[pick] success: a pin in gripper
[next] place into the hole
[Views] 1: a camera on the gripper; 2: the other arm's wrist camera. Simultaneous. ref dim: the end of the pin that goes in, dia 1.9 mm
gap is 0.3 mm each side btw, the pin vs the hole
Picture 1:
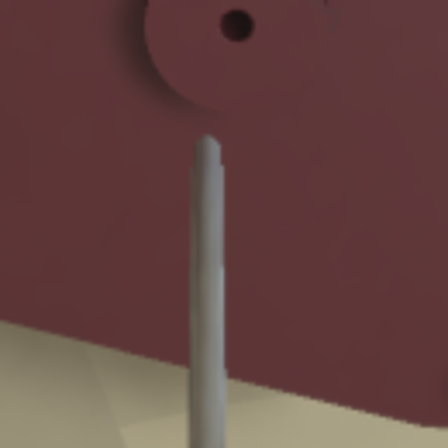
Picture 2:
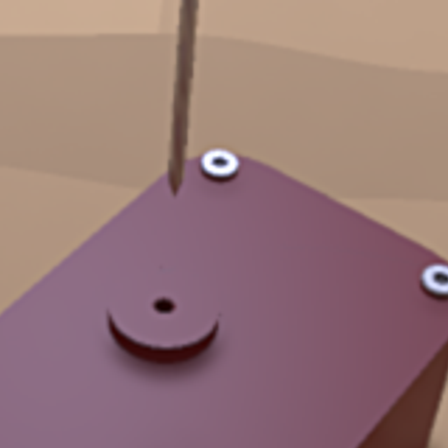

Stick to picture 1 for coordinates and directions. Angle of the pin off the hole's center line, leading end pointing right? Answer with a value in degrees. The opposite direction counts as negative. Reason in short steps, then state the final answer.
Leading end at (206, 135)
30 mm back along its center line: (206, 340)
If it were straight, that would be at (206, 340)
The difference has a component of 0.0 px left
At about 18.71 px/mm, that's 0.0 / 18.71 = 0.0 mm
Its tail end leans asin(0.0 / 30) = 0° that way
=> 0
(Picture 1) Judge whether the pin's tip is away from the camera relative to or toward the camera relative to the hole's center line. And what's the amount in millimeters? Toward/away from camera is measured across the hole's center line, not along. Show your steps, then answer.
Picture 1: leading end at (206, 135), hole at (236, 26)
Picture 2: leading end at (174, 196), hole at (164, 305)
Let g be the gap along the axis, d the offset away from picture 1's camera, and s the offset to the right in picture 1
s ≈ -2.2 mm
In picture 1 it looks 7.2 mm out along the axis: 0.32 g + 0.95 d + 0.02 s = 7.2
In picture 2 it looks 12.4 mm out along the axis: 0.7 g - 0.2 d + 0.69 s = 12.4
Solving: g = 20.1 mm, d = 0.8 mm
=> 0.8 mm away
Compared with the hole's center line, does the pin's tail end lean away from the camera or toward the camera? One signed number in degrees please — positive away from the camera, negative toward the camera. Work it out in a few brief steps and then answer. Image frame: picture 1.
If it were straight, the pin would be seen about 21° from end-on
It's seen about 21° from end-on
Its tail end leans 21 - 21 = 0°
=> 0
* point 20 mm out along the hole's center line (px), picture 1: (240, 121)
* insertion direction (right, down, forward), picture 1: [0.00, -0.26, 0.97]
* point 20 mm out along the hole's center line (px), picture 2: (173, 184)
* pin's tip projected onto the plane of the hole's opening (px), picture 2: (164, 319)
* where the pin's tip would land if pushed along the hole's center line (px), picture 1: (206, 37)
